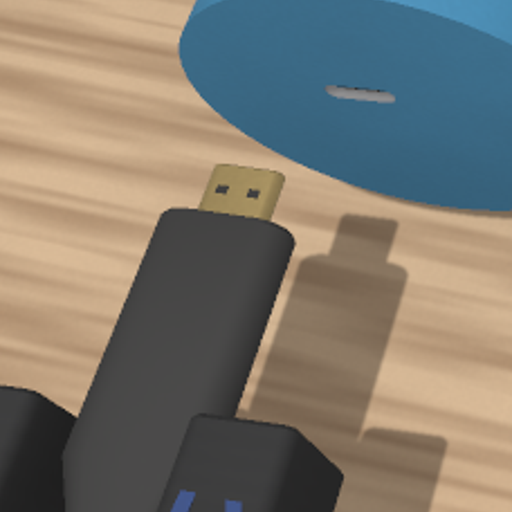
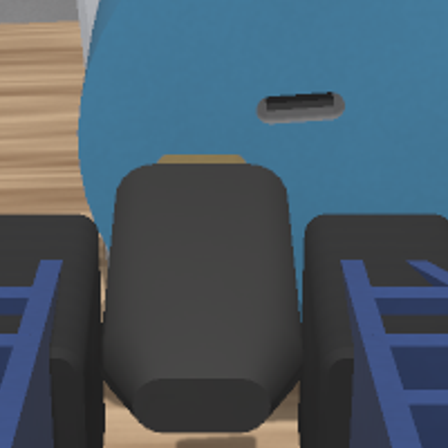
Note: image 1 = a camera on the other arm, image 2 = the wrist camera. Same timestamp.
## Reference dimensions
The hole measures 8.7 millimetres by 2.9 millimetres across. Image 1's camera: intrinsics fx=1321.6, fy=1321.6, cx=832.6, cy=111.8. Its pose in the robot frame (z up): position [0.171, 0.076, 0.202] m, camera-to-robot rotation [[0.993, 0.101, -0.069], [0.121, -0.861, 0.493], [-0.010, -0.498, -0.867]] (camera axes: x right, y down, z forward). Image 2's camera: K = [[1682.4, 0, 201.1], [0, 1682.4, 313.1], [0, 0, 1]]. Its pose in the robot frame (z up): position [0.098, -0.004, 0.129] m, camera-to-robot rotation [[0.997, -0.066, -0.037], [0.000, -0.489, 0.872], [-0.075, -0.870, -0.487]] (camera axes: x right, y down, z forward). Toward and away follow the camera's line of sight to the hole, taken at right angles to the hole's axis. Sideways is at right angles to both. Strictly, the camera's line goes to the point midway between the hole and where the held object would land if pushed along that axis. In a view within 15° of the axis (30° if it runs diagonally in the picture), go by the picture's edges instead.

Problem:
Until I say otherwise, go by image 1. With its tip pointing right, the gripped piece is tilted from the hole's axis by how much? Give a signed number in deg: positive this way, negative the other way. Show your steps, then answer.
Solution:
Tip at (250, 170)
30 mm back along its center line: (155, 421)
If it were straight, that would be at (155, 420)
The difference has a component of 0.7 px right
At about 10.23 px/mm, that's 0.7 / 10.23 = 0.1 mm
Its back end leans asin(0.1 / 30) = 0° that way
Answer: 0
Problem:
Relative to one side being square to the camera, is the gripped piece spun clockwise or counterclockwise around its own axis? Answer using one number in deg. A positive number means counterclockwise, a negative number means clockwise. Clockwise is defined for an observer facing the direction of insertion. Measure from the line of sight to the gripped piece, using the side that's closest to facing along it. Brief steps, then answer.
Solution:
Across its tip, its midline runs from (216, 166) to (285, 175)
Square to the camera, that would run from (214, 159) to (286, 181)
So it's rolled about 25° counterclockwise
Answer: 25
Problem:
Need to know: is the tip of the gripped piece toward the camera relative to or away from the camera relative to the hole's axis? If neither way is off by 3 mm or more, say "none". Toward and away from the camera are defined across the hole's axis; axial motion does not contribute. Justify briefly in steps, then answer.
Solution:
Image 1: tip at (250, 170), hole at (360, 94)
Image 2: tip at (201, 165), hole at (300, 108)
Let g be the gap along the axis, d the offset away from image 1's camera, and s the offset to the right in image 1
s ≈ -8.5 mm
In image 1 it looks 12.4 mm out along the axis: 0.9 g + 0.43 d + 0.01 s = 12.4
In image 2 it looks 3.9 mm out along the axis: 0.38 g + 0.78 d + 0.5 s = 3.9
Solving: g = 11.6 mm, d = 4.8 mm
Answer: Away
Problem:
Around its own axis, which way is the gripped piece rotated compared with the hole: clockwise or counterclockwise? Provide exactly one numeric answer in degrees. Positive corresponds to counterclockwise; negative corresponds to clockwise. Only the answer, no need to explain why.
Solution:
-4
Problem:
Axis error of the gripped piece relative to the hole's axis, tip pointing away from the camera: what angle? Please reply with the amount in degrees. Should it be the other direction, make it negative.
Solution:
0
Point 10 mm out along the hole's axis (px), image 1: (334, 167)
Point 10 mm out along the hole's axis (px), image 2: (306, 149)
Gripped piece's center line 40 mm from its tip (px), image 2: (201, 398)
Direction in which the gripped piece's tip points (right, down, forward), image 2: [0.00, -0.49, 0.87]
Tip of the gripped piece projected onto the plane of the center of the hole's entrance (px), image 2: (201, 117)
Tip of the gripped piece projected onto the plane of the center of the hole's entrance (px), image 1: (283, 86)
